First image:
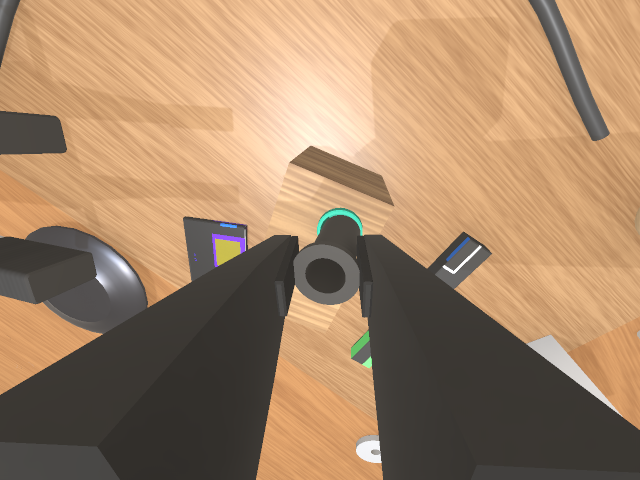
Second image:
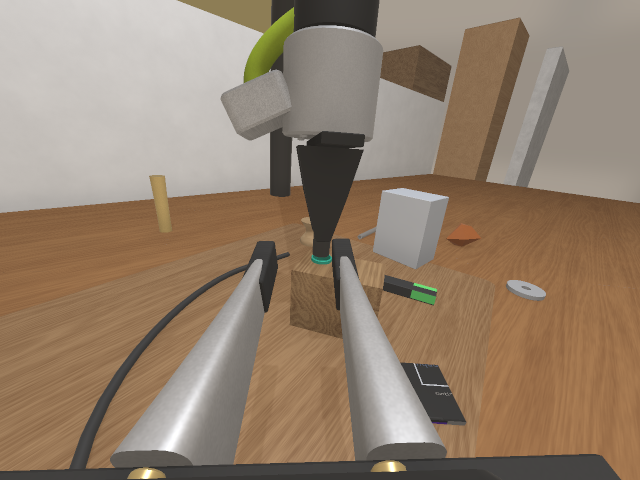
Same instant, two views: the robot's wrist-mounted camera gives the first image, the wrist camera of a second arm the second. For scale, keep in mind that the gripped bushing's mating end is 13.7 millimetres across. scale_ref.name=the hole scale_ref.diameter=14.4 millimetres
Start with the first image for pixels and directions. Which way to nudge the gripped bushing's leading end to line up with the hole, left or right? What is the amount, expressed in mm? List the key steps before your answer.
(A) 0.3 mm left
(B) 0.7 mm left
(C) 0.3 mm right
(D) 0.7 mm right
Tip at (341, 233), hole at (339, 232)
Gap along the axis ≈ 2.8 mm
Pushed straight in, it lands at (341, 230)
Its miss has a component of 1.9 px right
Scale that way ≈ 2.73 px/mm
Offset = 1.9 / 2.73 = 0.7 mm
So: B

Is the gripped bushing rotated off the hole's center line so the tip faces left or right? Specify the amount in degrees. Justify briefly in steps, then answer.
Tip at (341, 233)
20 mm back along its center line: (331, 260)
If it were straight, that would be at (338, 260)
The difference has a component of 6.9 px left
At about 3.44 px/mm, that's 6.9 / 3.44 = 2.0 mm
Its tail end leans asin(2.0 / 20) = 6° that way, so its tip points right
So: 6° right

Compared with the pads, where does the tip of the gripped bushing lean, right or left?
right
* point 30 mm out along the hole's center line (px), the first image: (333, 276)
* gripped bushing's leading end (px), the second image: (320, 253)
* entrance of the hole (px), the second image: (321, 256)
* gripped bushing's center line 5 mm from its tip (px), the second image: (321, 247)
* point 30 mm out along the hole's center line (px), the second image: (324, 221)
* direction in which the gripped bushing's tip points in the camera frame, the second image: [-0.07, 0.89, 0.46]
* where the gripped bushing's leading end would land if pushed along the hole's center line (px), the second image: (320, 256)
